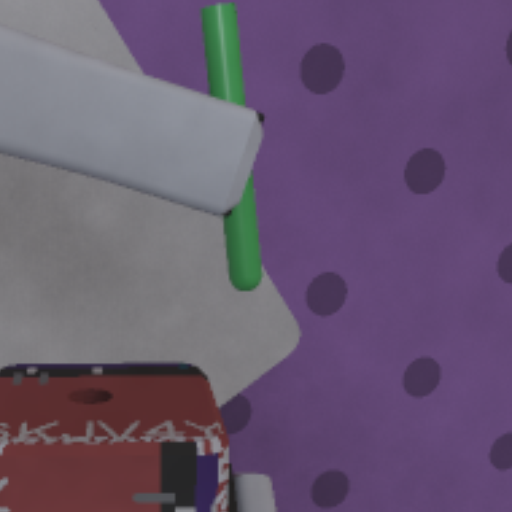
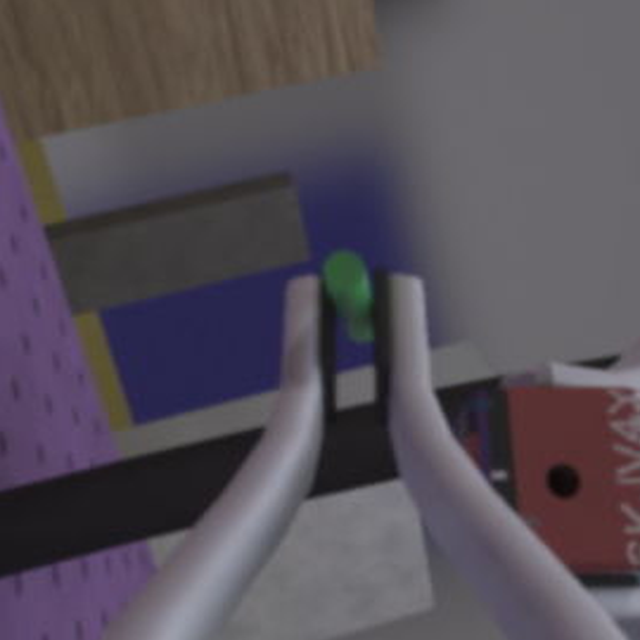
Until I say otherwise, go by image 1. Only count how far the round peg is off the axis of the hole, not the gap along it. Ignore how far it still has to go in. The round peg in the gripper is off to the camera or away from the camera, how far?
Away from the camera, 33 mm.

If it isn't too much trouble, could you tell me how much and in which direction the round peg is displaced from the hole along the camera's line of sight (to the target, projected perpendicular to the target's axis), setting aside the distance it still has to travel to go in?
33 mm away from the camera

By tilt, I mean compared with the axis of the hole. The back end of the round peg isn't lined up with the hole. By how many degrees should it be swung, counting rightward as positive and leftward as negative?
+8°

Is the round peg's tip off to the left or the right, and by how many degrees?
The right, 8°

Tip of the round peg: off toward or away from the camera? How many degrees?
Toward, 5°

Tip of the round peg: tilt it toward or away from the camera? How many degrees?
Away, 5°

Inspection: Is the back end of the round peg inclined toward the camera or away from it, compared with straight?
The back end is inclined 5° away from the camera.

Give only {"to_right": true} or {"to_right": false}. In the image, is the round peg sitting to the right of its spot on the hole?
{"to_right": true}

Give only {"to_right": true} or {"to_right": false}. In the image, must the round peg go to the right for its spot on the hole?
{"to_right": false}
